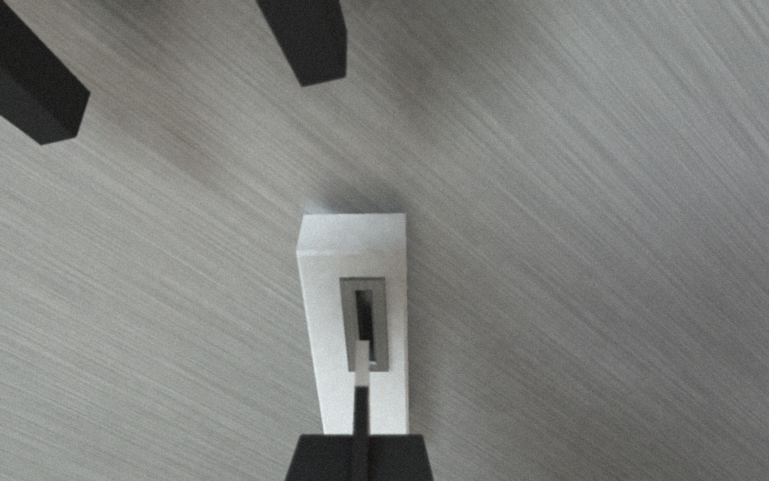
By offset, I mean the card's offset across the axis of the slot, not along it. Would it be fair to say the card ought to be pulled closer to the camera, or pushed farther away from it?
pushed
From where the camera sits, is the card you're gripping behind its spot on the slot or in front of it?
In front
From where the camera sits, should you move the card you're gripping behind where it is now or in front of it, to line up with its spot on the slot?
Behind
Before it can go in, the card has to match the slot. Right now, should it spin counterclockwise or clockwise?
counterclockwise
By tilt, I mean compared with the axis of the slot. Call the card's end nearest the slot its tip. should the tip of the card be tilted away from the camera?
no
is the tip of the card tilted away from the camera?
yes
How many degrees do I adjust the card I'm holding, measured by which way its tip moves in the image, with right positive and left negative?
2°
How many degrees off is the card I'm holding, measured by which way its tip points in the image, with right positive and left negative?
-2°
